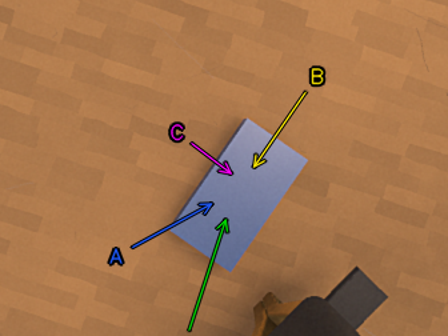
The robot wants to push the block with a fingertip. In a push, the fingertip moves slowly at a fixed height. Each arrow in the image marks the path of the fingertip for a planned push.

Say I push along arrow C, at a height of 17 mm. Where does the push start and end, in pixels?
From (191, 143) to (230, 173)

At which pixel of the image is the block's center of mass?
(237, 192)

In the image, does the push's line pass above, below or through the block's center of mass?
Above it

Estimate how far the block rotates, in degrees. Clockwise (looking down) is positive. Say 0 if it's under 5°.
11
